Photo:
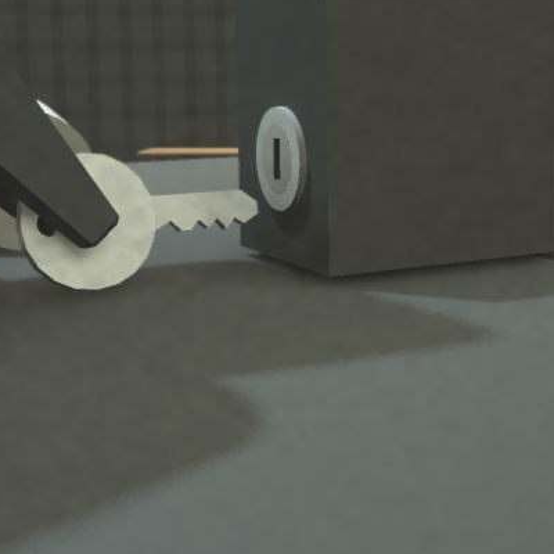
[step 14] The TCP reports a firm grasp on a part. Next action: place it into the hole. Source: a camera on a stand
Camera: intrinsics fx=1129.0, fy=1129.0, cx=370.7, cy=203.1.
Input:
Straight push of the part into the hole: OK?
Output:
Not yet. Tilt the part's rear end 3° to the far side, pivoting on its tip. Turn it 12° clockwise, as seen from its rear end. Move the part 8.5 mm toward the top of the picture and 1.2 mm to the near side. Then slide it straight in.
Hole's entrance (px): x=276, y=159
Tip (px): x=255, y=207
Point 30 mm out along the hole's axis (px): x=114, y=167
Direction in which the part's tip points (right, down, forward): [0.84, -0.07, 0.54]
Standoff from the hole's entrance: 4.4 mm
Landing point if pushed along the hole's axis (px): x=277, y=206
